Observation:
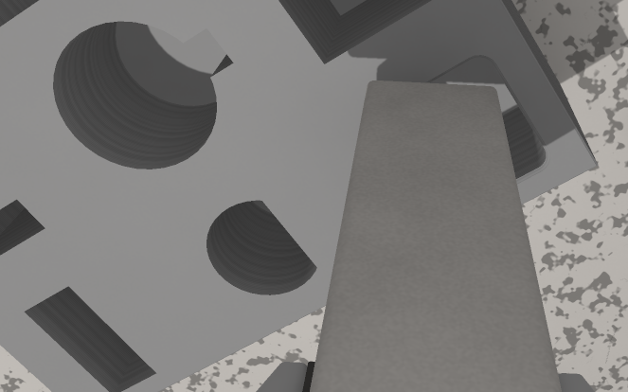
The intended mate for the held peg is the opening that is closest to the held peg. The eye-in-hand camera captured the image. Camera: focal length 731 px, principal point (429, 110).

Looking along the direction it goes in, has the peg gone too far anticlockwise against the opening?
No

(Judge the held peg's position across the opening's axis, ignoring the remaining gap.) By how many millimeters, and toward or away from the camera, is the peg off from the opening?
4.4 mm toward the camera.

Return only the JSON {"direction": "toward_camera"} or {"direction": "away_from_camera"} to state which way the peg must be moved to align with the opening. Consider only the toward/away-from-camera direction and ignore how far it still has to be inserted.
{"direction": "away_from_camera"}

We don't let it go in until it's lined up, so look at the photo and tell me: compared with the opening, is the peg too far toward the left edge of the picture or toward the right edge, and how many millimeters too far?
Toward the left edge, 7.9 mm

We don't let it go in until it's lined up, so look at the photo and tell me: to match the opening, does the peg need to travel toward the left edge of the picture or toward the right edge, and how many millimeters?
Toward the right edge, 7.9 mm
